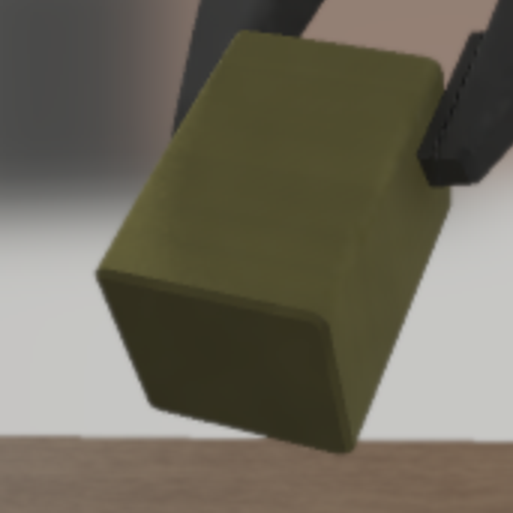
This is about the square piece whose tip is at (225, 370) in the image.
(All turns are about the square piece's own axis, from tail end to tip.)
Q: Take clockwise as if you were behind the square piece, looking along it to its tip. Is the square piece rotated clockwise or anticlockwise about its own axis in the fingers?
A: Anticlockwise
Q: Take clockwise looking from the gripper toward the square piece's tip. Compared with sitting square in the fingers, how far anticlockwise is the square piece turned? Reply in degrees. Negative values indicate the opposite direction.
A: 14.6
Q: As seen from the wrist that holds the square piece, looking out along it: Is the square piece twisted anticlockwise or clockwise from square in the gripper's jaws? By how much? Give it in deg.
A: Anticlockwise, 14.6 deg
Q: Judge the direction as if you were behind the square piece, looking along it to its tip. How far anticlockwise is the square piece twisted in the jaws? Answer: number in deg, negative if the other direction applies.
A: 14.6
